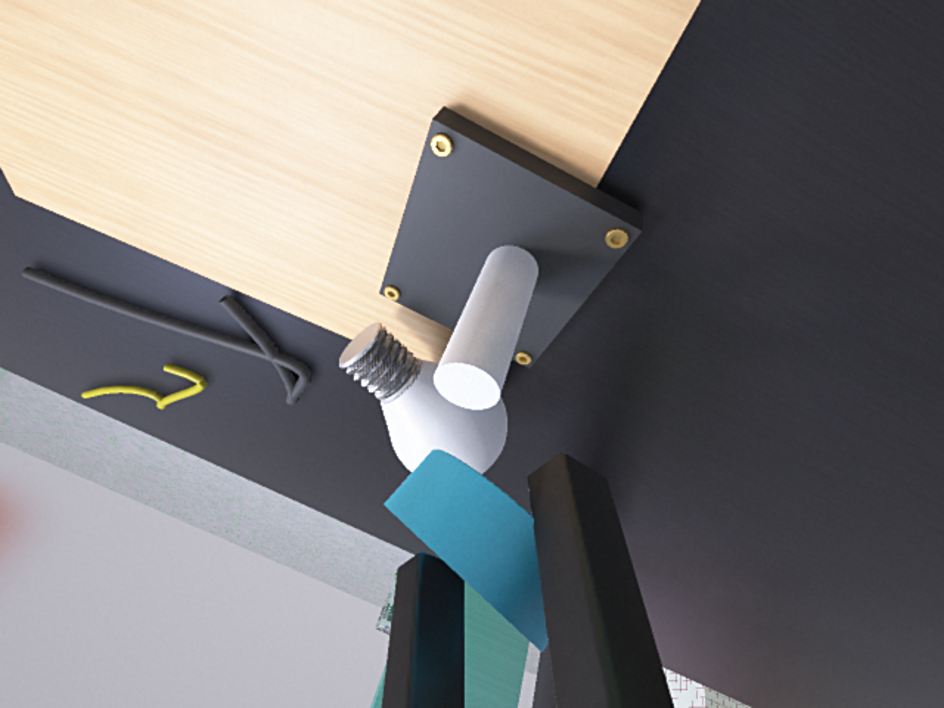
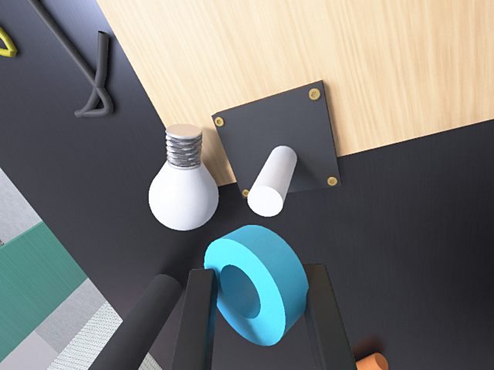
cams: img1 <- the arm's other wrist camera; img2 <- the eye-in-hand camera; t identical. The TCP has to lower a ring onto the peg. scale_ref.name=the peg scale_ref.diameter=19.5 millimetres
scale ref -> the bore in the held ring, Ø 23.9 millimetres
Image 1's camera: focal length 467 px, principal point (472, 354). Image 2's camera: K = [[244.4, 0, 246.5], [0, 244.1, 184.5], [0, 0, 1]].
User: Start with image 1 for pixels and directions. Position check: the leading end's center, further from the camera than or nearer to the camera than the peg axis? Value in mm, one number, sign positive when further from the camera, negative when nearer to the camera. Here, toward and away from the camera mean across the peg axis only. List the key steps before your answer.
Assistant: Image 1: leading end at (504, 514), peg at (466, 387)
Image 2: leading end at (264, 272), peg at (264, 201)
Let g be the gap along the axis, d the offset away from image 1's camera, and s the offset to the right in image 1
s ≈ 19.3 mm
In image 1 it looks 25.1 mm out along the axis: 0.8 g + 0.6 d - 0.06 s = 25.1
In image 2 it looks 12.9 mm across the axis (right is positive): -0.65 d + 0.76 s = 12.9
Solving: g = 30.8 mm, d = 2.7 mm
So: 2.7

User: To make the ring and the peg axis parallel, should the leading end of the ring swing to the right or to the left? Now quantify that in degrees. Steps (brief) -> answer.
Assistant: Leading end at (504, 514)
10 mm back along its center line: (477, 548)
If it were straight, that would be at (494, 555)
The difference has a component of 16.5 px to the left
At about 4.4 px/mm, that's 16.5 / 4.4 = 3.7 mm
Its back end leans asin(3.7 / 10) = 22° that way, so its leading end points to the right
So: Left, 22°

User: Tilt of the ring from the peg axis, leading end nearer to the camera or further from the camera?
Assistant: Nearer

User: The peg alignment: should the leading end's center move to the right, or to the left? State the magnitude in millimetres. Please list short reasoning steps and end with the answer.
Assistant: Leading end at (504, 514), peg at (466, 387)
Gap along the axis ≈ 30.8 mm
Pushed straight on, it lands at (529, 413)
Its miss has a component of 68.4 px to the right
Scale that way ≈ 3.54 px/mm
Offset = 68.4 / 3.54 = 19.3 mm
So: Left, 19.3 mm
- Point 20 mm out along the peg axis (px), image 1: (443, 445)
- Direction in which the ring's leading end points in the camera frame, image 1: [0.64, -0.69, 0.34]
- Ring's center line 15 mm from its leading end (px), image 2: (242, 288)
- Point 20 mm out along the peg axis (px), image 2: (254, 224)
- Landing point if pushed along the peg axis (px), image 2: (277, 229)
